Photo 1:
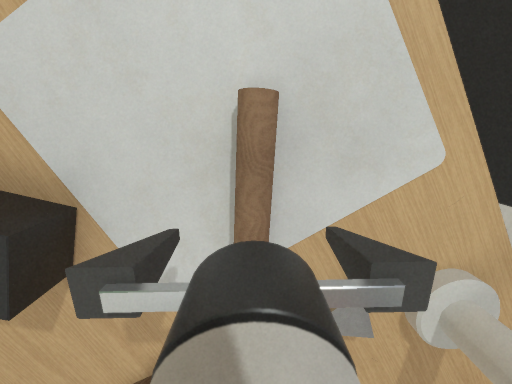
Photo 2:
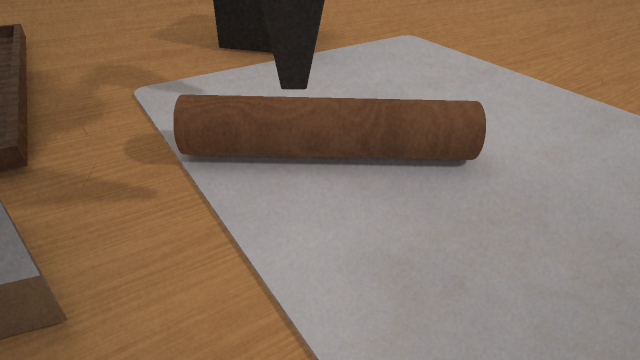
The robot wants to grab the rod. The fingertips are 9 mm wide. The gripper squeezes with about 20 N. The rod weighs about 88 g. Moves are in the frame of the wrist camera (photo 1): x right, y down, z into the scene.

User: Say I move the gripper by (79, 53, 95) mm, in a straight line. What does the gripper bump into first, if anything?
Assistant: The rod

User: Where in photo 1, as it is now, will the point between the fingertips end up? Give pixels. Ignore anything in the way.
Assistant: (323, 264)

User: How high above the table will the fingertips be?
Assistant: -13 mm

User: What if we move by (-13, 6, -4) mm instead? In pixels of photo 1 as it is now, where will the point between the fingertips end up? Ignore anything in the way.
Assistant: (234, 242)

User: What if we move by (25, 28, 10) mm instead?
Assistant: (285, 267)

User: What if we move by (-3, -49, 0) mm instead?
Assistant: (249, 165)

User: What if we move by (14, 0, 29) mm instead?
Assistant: (270, 226)

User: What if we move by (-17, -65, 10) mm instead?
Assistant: (231, 146)

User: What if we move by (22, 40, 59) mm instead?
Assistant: (275, 262)

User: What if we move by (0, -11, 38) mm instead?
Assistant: (253, 212)

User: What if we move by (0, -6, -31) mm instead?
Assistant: (252, 233)
